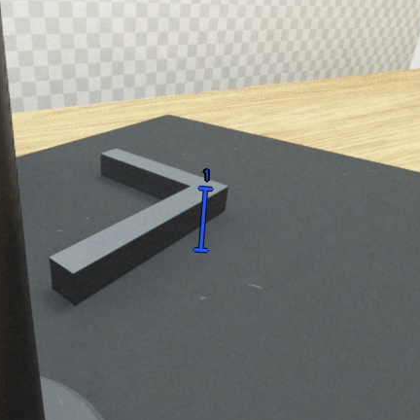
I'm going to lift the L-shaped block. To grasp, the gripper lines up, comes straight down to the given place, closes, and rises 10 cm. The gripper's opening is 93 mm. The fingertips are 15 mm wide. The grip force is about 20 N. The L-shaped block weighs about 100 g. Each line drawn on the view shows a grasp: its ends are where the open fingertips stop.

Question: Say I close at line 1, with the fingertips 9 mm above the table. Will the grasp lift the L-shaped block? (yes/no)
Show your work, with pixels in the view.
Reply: Open fingertips: [200, 250] and [205, 188]
Way in: clear.
The fingers overlap it by 13 mm from their tips.
They meet a corner or a slope.
That's too steep for friction to hold.
Answer: no
